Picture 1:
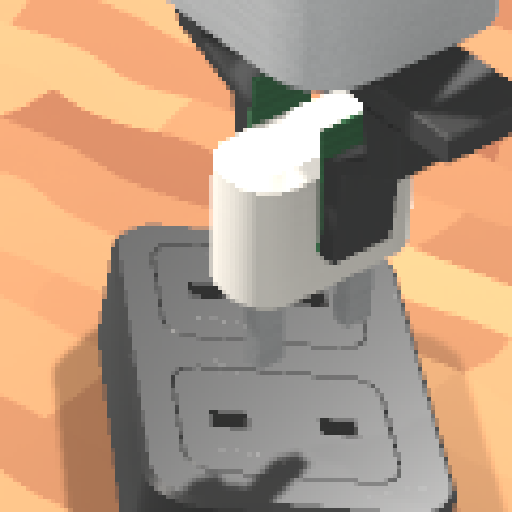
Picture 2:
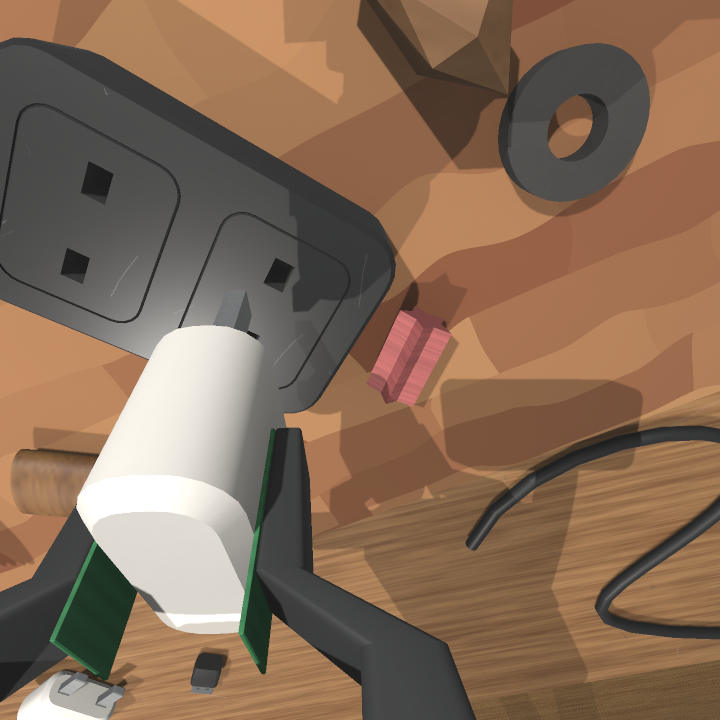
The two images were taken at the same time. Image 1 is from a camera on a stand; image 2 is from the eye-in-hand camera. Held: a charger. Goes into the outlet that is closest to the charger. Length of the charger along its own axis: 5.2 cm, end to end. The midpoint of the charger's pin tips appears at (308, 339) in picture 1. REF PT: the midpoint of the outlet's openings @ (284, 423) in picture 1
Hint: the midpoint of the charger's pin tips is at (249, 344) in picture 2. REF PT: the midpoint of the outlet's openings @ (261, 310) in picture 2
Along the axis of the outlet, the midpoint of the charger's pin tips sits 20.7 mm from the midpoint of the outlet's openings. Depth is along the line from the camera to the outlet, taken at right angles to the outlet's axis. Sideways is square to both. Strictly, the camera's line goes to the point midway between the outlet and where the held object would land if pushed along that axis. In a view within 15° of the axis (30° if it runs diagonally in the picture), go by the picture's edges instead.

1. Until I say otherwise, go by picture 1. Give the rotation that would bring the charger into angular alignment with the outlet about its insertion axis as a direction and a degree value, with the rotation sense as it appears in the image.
clockwise 32 deg

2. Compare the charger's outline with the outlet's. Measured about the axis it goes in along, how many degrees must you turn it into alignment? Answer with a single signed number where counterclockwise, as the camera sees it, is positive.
-32 degrees

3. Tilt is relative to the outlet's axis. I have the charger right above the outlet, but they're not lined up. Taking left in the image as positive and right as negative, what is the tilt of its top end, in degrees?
8°

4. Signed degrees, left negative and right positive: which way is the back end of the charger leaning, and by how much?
-8°

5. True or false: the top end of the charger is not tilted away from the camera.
True

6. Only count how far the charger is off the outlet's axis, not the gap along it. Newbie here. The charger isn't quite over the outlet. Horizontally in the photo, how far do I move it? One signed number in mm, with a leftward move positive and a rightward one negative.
+1 mm

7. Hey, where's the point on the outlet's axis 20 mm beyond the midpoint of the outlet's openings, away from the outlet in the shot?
(301, 342)

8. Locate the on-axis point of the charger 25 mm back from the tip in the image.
(311, 239)

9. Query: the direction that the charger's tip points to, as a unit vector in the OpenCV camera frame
[0.07, 0.81, 0.58]

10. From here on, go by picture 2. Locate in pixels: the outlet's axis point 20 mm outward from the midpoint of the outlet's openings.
(248, 346)

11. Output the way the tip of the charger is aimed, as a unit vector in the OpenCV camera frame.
[-0.02, -0.64, 0.77]

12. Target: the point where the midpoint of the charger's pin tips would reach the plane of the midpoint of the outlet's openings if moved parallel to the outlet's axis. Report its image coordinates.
(263, 306)

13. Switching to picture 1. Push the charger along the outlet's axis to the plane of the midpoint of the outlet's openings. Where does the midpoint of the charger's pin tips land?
(290, 423)
